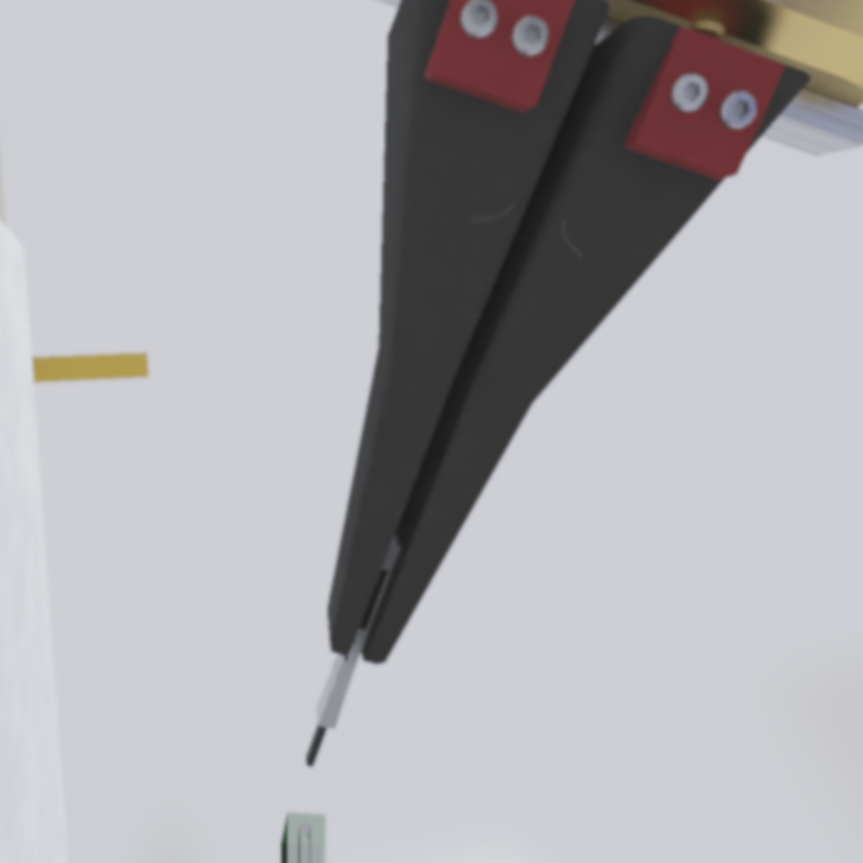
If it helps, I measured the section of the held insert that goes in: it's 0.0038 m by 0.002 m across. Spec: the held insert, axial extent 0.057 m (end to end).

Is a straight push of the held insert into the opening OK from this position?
Not yet. Tilt the held insert's back end 17° left and 12° away from the camera, pivoting on its leading end. Turn it 12° clockwise, as seen from its back end. Move the held insert 1.3 mm left and 1.2 mm away from the camera. Then push it straight in.

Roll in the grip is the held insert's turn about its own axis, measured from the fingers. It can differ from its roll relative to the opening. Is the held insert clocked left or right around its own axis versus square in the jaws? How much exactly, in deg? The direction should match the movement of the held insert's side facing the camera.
Hard to tell from this view: somewhere between 15° left and 25° right. I'd look again from closer, or from another side.

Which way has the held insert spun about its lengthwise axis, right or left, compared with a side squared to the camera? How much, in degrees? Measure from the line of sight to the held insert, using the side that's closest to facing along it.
Unclear from this view: somewhere between 1° left and 39° right. A closer look or another angle would help.
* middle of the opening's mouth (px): (304, 828)
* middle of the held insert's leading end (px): (309, 761)
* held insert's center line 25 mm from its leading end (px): (343, 668)
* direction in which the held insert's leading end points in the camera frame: [-0.30, 0.93, 0.21]
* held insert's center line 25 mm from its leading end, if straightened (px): (309, 653)
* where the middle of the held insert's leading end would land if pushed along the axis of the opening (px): (309, 831)
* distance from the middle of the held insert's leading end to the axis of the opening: 1.8 mm
